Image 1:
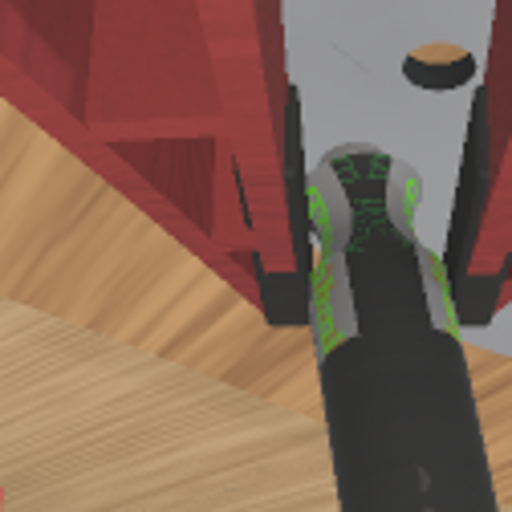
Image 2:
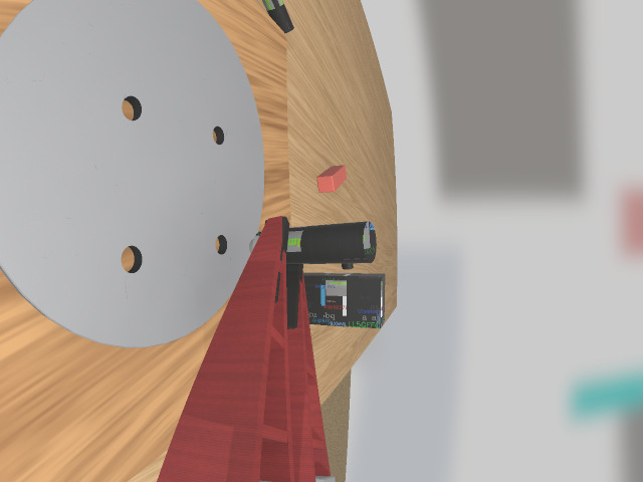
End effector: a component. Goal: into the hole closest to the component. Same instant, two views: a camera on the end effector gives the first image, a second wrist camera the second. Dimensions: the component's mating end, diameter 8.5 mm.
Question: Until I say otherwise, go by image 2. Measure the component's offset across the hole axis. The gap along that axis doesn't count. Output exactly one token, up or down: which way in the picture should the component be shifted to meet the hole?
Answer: up
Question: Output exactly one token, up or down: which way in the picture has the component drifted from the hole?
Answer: down
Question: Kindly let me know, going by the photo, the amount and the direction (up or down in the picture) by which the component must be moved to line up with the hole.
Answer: Up, 1 mm
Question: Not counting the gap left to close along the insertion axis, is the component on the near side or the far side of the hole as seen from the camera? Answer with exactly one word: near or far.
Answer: far
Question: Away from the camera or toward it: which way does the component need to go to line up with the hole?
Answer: toward
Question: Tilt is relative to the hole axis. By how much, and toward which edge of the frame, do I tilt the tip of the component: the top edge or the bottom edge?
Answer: 2° toward the top edge
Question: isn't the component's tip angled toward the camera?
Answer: no
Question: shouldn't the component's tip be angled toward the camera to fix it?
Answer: yes
